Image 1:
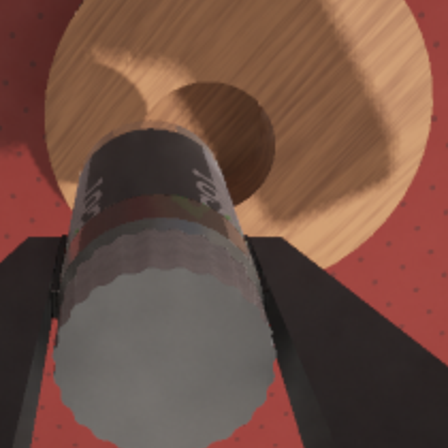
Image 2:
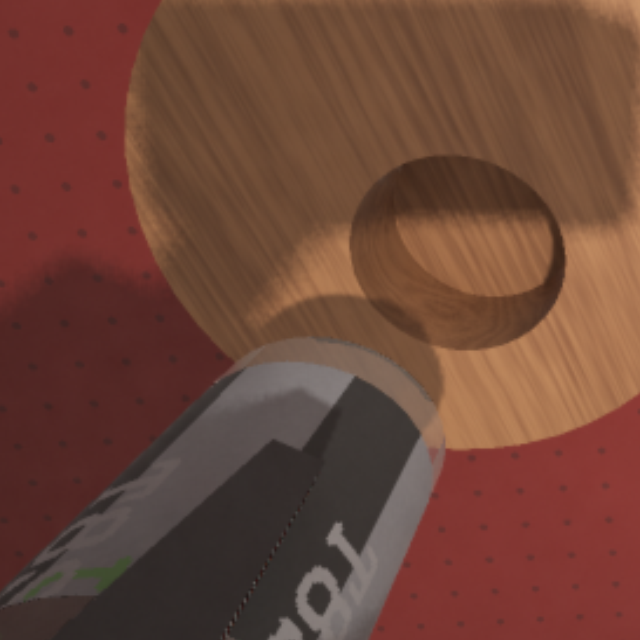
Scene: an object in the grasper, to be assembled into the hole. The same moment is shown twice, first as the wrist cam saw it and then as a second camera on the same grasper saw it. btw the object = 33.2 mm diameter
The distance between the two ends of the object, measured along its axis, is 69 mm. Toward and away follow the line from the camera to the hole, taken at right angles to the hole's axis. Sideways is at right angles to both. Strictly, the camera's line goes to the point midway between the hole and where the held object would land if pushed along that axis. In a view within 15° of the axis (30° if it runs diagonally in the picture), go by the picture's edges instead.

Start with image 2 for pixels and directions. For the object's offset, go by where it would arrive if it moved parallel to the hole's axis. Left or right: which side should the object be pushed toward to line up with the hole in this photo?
right

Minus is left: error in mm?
-1 mm

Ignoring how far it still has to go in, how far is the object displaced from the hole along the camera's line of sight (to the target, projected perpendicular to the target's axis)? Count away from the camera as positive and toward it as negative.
+17 mm

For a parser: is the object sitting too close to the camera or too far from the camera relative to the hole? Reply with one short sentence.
It is too far from the camera.

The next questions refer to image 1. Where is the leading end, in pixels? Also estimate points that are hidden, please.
(149, 186)

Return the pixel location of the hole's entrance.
(205, 150)

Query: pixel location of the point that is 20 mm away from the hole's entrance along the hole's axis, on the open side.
(213, 175)

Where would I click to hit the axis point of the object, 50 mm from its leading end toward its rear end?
(158, 297)

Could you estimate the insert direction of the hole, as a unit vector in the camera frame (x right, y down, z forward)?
[0.00, -0.35, 0.94]

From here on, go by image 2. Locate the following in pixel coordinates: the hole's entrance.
(458, 257)

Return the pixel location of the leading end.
(334, 429)

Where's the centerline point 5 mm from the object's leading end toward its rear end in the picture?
(319, 451)

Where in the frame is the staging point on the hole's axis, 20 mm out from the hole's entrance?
(424, 308)

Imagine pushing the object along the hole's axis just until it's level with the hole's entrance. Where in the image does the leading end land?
(409, 321)

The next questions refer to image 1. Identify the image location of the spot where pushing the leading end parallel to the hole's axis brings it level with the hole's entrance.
(146, 142)

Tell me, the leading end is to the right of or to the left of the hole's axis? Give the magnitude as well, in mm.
Left, 16 mm

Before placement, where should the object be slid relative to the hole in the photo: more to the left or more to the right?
It should be slid more to the right.
